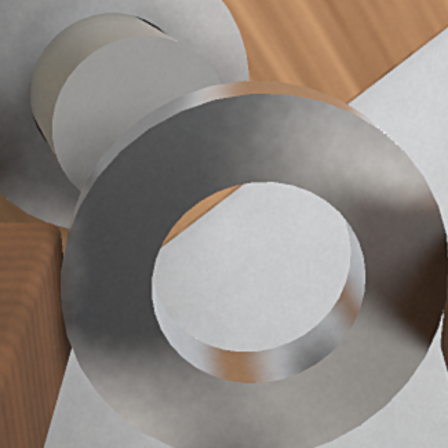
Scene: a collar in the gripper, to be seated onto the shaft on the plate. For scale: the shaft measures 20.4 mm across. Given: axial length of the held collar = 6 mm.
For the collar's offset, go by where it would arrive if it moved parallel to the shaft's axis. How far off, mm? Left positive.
-7.7 mm
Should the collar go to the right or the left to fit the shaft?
It should go to the left.
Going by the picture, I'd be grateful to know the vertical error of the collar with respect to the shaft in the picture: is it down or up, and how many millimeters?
Down, 11.6 mm
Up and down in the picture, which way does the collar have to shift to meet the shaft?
Up
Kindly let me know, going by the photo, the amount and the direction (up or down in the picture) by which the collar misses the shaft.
Down, 11.6 mm
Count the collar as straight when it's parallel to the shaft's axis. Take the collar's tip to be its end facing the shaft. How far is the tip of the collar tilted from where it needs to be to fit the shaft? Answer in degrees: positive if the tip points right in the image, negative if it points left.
+13°
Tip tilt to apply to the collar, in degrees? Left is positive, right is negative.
+13°
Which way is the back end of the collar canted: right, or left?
It's canted left.
